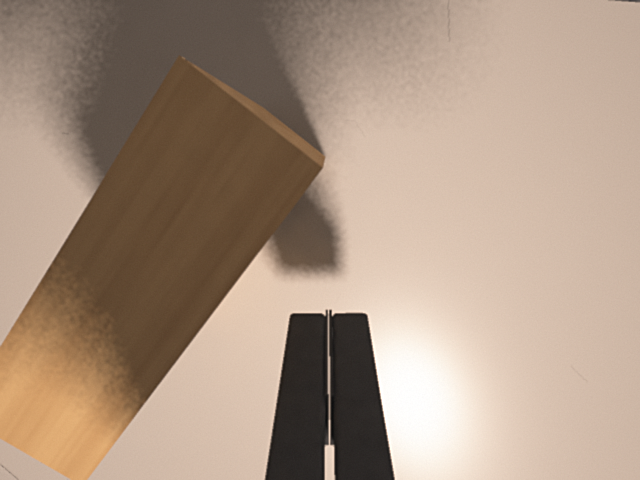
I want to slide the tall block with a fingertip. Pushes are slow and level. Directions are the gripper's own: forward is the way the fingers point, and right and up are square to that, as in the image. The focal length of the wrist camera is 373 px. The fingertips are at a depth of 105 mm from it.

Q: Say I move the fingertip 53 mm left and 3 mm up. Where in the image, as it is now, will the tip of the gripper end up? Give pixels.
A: [142, 322]

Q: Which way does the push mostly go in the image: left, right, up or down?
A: left

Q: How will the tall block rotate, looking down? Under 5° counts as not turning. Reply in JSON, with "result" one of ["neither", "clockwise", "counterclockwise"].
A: {"result": "clockwise"}

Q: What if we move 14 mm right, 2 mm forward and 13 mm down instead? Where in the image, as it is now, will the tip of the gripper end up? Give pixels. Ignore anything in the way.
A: [376, 362]
